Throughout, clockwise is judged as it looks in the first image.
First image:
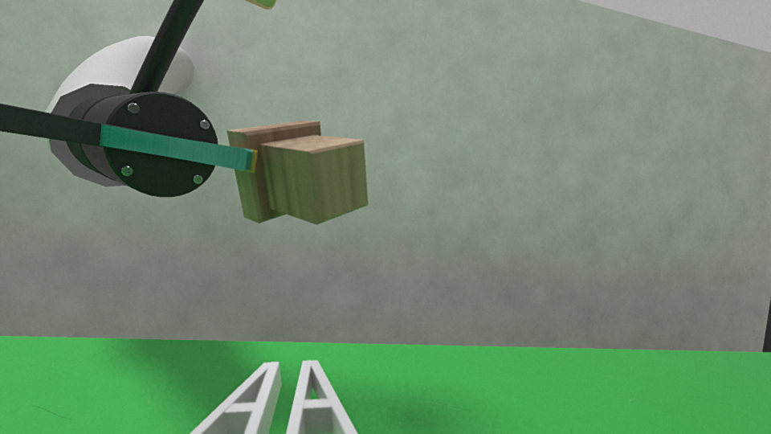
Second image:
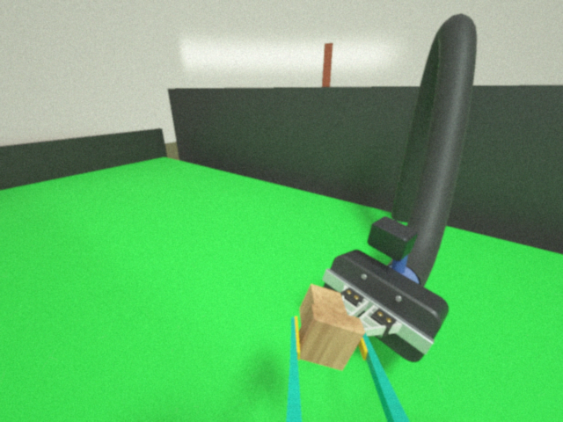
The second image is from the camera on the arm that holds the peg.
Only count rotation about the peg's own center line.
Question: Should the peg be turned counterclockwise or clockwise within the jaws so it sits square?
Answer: Clockwise
